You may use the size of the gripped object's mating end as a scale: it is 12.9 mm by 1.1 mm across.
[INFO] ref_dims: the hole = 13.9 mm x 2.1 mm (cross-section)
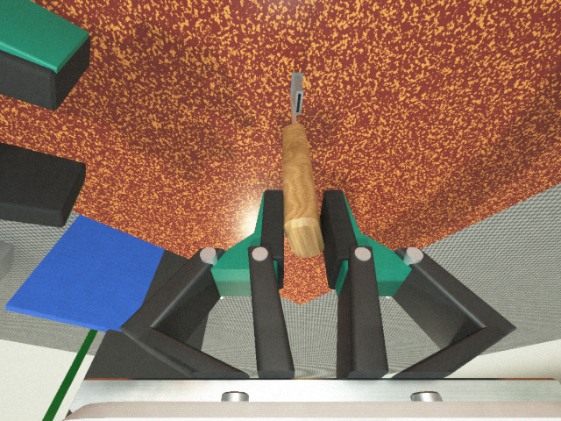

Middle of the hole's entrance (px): (298, 103)
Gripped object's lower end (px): (292, 100)
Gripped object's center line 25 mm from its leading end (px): (293, 114)
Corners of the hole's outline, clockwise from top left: (298, 93), (301, 93), (299, 112), (296, 112)
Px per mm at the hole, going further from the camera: 1.3
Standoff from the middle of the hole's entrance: 0 mm
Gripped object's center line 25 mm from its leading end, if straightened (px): (293, 114)
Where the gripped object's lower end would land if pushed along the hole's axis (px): (292, 100)
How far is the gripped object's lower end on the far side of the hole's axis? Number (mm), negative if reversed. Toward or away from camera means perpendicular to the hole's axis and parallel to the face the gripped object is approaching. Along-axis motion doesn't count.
-3
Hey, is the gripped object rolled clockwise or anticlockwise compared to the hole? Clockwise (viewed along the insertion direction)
Anticlockwise
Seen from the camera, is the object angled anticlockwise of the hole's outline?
Yes
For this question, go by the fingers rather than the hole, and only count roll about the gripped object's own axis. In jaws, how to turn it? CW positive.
+16°
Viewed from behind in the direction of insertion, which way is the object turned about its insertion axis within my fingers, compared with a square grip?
Anticlockwise
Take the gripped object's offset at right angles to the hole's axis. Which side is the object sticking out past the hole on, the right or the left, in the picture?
left
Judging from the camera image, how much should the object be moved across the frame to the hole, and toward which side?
5 mm toward the right
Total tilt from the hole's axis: 0 degrees
